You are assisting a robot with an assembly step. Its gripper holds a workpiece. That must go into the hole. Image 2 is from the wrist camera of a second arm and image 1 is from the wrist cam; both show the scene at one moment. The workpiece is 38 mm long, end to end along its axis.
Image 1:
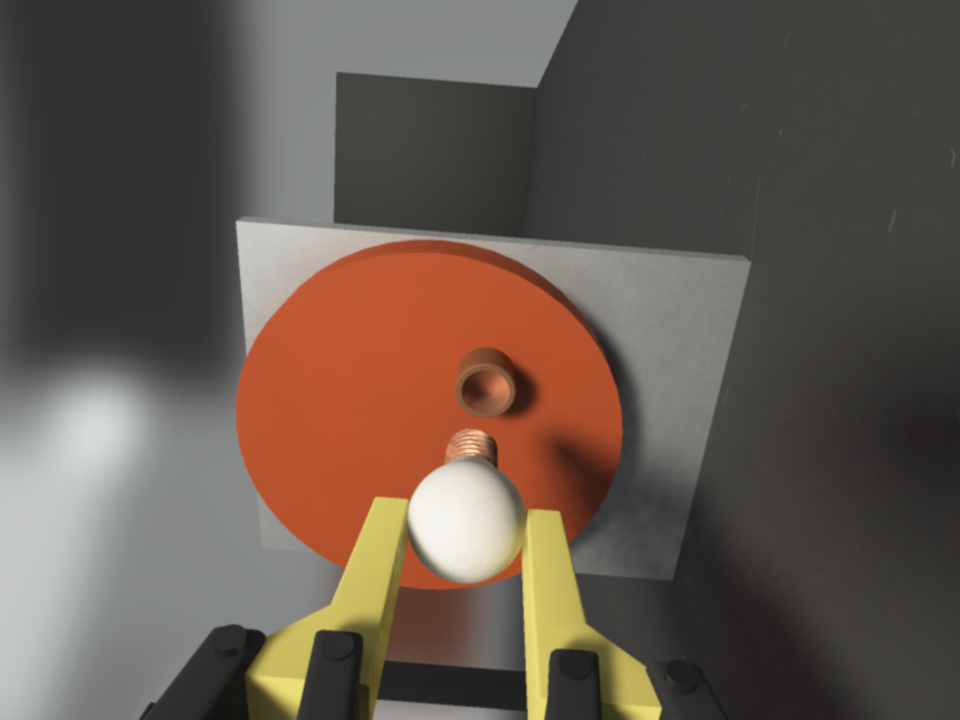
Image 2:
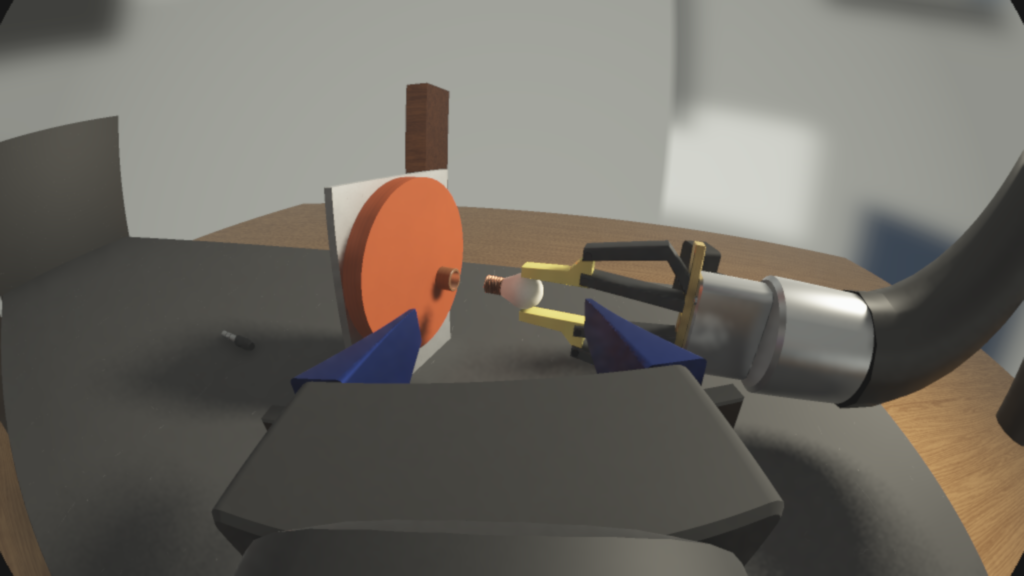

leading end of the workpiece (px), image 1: (472, 449)
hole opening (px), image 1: (485, 392)
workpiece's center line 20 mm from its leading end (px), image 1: (468, 501)
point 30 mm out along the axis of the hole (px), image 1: (482, 453)
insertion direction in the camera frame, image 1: [0.03, -0.41, 0.91]
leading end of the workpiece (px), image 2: (487, 284)
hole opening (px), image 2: (454, 280)
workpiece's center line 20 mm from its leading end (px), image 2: (515, 289)
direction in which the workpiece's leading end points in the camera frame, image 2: [-0.94, -0.17, 0.31]
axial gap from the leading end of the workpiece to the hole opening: 25.3 mm
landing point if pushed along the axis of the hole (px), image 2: (453, 278)
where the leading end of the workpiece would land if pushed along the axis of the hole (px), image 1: (476, 398)
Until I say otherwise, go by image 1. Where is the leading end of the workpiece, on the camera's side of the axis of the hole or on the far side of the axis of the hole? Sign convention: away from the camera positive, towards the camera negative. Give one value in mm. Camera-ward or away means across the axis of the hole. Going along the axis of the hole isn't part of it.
+2.1
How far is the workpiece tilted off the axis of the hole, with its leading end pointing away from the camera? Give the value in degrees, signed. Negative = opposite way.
0
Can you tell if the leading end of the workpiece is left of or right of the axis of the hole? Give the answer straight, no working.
left
